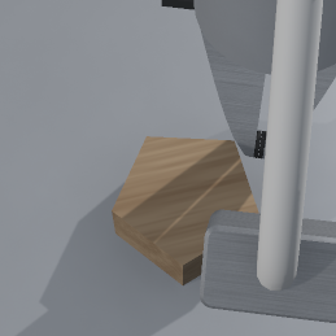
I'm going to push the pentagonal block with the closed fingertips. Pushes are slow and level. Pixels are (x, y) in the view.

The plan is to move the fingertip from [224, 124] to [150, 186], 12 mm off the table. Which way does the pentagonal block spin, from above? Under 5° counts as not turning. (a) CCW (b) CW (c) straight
a
